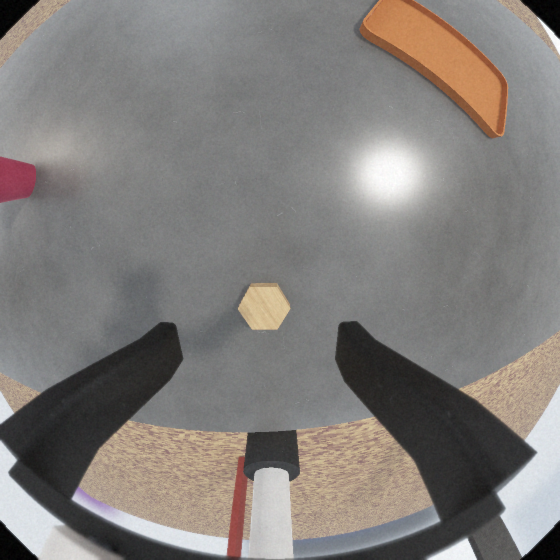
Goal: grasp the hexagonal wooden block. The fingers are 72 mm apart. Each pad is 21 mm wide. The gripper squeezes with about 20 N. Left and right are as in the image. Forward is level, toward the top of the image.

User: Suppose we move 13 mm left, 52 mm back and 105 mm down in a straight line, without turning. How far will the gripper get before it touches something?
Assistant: All the way
